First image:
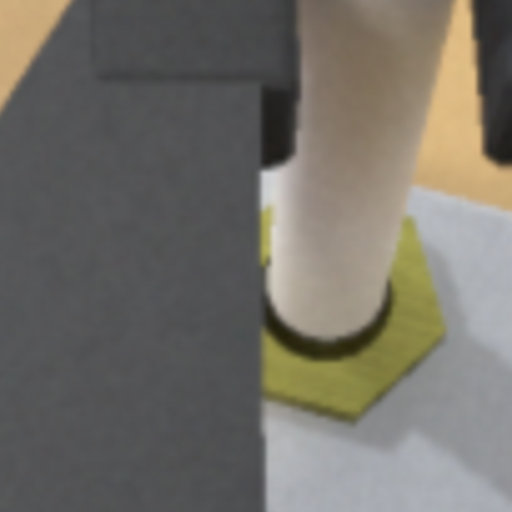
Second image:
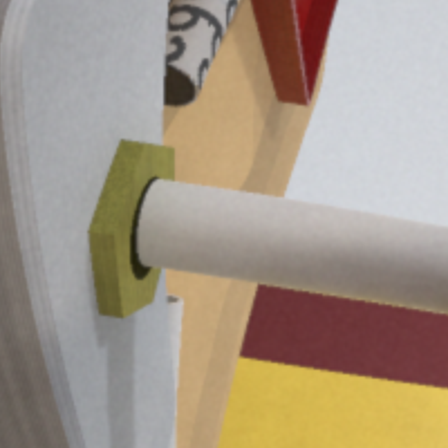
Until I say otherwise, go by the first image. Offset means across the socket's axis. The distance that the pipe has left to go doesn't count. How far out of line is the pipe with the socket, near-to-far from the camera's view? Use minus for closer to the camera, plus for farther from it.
+1.1 mm
